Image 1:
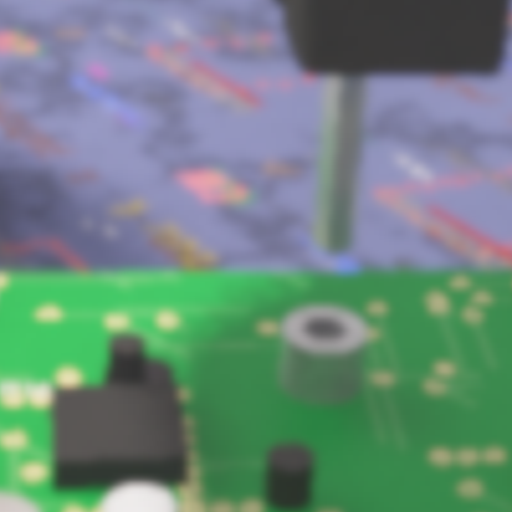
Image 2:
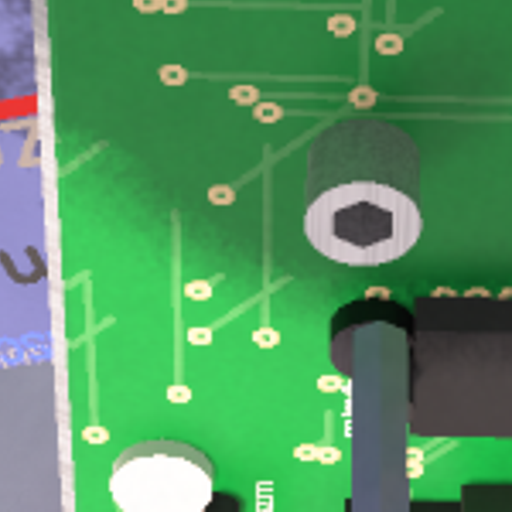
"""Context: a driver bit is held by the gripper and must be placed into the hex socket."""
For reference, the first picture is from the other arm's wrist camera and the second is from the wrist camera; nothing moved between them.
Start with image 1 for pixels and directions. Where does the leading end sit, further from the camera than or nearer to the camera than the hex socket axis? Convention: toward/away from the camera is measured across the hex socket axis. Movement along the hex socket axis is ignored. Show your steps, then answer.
Image 1: leading end at [333, 246], hex socket at [325, 329]
Image 2: leading end at [379, 338], hex socket at [363, 224]
Let g be the gap along the axis, d the offset away from image 1's camera, and s the offset to the right in image 1
s ≈ 0.1 mm
In image 1 it looks 6.6 mm out along the axis: 0.85 g + 0.52 d = 6.6
In image 2 it looks 1.0 mm across the axis (right is positive): -0.98 d + 0.21 s = 1.0
Solving: g = 8.4 mm, d = -1.0 mm
So: nearer

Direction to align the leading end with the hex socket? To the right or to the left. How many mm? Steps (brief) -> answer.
Leading end at [333, 246], hex socket at [325, 329]
Gap along the axis ≈ 8.4 mm
Pushed straight in, it lands at [326, 335]
Its miss has a component of 1.6 px to the right
Scale that way ≈ 12.14 px/mm
Offset = 1.6 / 12.14 = 0.1 mm
So: left, 0.1 mm

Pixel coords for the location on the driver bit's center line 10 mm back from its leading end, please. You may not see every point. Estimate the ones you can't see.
[342, 134]

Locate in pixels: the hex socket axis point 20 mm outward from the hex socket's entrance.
[342, 110]

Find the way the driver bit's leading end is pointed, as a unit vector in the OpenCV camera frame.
[-0.12, 0.87, 0.48]

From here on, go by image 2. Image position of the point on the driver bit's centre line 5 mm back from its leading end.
[379, 411]

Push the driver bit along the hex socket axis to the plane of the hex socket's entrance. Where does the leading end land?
[379, 225]

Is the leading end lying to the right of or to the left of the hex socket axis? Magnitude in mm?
right, 1.0 mm

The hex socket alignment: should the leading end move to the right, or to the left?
left
